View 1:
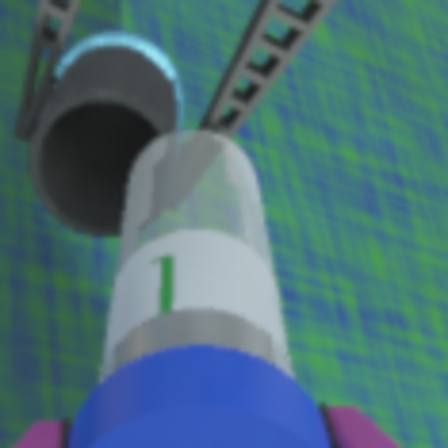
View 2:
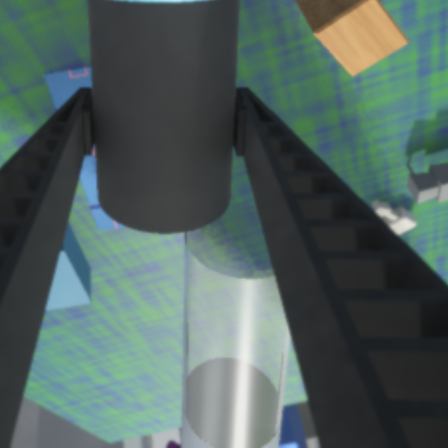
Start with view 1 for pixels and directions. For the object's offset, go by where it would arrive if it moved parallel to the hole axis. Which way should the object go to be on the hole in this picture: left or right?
left

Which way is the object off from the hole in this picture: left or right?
right

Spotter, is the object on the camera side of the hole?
No

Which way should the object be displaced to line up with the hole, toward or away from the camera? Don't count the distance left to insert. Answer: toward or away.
toward

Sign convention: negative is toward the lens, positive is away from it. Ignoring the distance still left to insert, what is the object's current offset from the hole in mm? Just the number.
1.6
